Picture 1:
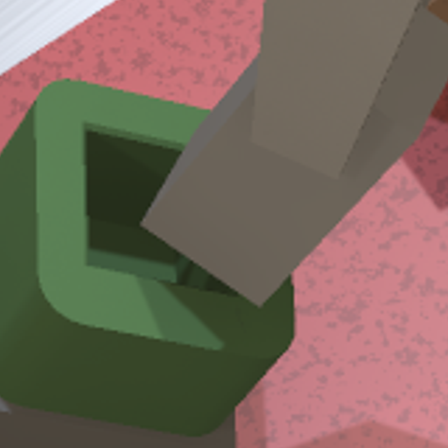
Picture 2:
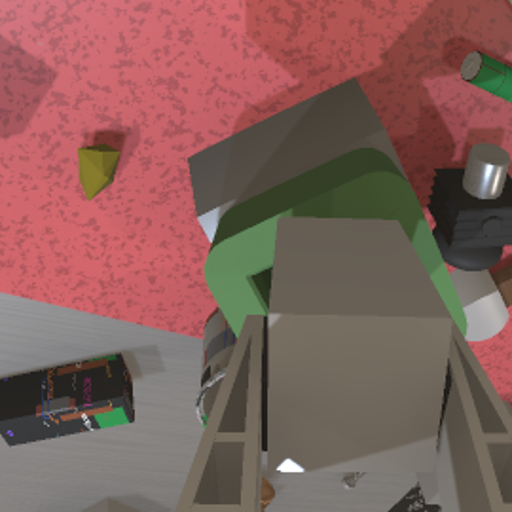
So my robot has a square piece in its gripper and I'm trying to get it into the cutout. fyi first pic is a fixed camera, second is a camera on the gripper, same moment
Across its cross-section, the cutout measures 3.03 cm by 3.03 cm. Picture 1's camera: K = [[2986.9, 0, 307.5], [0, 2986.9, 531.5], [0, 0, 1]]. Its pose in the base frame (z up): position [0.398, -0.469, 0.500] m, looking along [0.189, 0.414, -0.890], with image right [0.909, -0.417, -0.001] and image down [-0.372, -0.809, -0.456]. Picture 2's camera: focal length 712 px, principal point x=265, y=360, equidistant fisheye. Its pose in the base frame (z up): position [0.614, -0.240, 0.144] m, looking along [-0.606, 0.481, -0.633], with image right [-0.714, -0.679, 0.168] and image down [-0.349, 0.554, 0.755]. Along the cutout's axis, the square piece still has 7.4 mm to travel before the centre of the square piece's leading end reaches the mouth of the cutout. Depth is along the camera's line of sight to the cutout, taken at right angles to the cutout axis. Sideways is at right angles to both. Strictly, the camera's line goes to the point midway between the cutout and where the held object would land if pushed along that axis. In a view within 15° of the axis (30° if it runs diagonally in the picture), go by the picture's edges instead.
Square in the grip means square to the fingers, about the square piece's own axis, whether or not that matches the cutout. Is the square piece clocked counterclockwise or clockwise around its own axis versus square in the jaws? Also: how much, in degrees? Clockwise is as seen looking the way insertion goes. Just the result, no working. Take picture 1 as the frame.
0 deg
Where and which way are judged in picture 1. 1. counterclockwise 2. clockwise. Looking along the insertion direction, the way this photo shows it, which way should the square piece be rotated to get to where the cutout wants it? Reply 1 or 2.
1
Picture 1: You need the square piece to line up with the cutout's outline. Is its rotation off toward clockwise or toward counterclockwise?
It's off toward clockwise.
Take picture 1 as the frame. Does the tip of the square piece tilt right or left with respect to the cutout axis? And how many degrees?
2 deg left
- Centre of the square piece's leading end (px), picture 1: x=227, y=218
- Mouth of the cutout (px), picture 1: x=163, y=209
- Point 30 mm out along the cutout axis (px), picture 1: x=229, y=123
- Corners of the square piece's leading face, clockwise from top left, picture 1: x=194, y=130, x=310, y=211, x=259, y=307, x=140, y=224
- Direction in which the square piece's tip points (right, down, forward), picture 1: [-0.46, 0.42, 0.78]
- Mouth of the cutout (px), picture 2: x=334, y=304
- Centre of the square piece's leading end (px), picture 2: x=335, y=275
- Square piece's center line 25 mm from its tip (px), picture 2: x=342, y=315
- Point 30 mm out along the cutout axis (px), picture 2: x=342, y=360
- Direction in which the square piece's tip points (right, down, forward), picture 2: [0.04, -0.42, 0.91]
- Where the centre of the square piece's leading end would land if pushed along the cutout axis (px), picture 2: x=333, y=264
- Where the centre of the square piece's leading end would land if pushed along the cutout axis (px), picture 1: x=210, y=238
